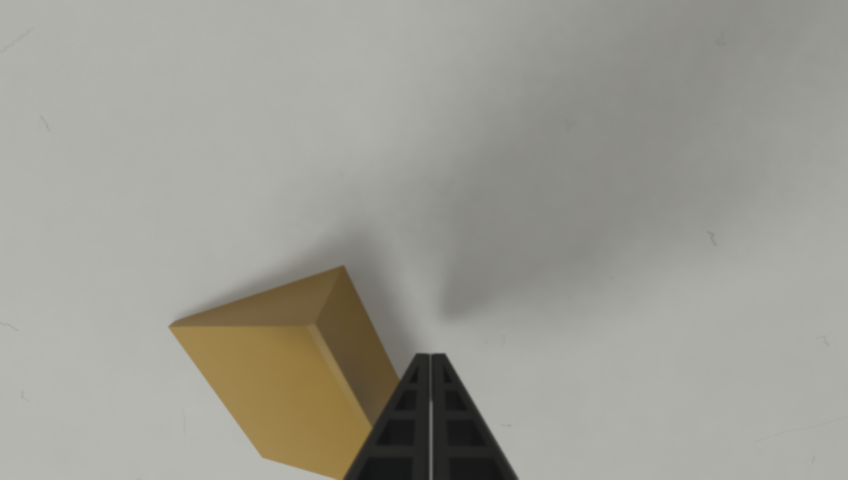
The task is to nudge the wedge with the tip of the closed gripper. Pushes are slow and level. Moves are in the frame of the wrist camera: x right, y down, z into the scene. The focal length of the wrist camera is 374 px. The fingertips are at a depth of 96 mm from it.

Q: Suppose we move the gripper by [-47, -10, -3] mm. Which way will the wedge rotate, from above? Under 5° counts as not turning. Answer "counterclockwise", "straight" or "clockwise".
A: counterclockwise

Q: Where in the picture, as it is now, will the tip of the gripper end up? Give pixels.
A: [243, 333]

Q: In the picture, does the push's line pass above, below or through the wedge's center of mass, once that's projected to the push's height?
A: Above it

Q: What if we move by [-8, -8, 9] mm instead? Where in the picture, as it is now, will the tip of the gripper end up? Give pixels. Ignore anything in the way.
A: [400, 328]
